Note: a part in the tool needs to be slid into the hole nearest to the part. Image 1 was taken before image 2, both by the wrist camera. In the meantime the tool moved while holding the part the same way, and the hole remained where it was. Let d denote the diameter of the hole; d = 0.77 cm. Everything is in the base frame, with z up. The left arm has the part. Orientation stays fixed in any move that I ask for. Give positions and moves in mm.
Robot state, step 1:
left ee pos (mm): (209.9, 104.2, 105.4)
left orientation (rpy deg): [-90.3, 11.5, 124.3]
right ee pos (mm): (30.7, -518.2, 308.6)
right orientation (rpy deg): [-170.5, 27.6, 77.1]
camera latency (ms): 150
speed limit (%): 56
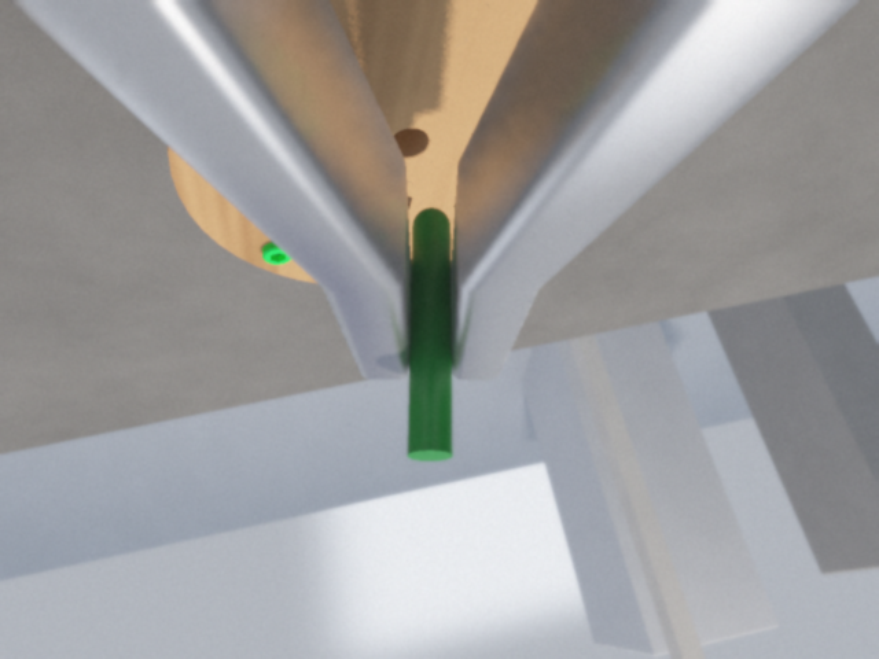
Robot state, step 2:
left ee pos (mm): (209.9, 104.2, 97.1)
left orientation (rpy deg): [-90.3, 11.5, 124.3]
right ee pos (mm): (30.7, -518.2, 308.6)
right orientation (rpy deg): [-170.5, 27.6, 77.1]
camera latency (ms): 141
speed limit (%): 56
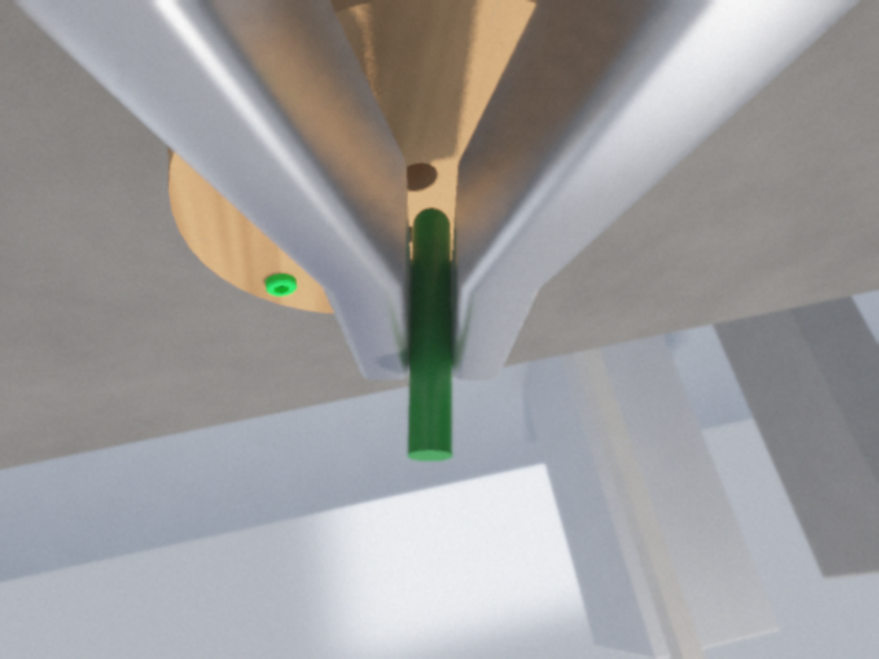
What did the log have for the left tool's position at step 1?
(209.9, 104.2, 105.4)

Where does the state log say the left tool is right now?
(209.9, 104.2, 97.1)

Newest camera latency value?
141 ms
